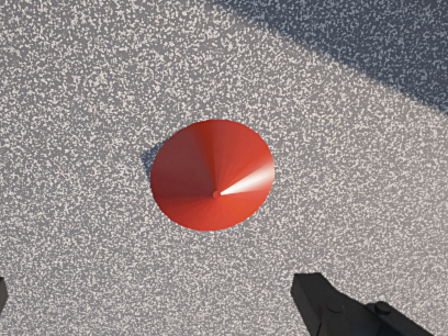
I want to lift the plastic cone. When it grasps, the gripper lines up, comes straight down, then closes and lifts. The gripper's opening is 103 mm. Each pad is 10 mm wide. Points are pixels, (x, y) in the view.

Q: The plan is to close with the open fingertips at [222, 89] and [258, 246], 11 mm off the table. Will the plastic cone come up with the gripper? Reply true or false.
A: false
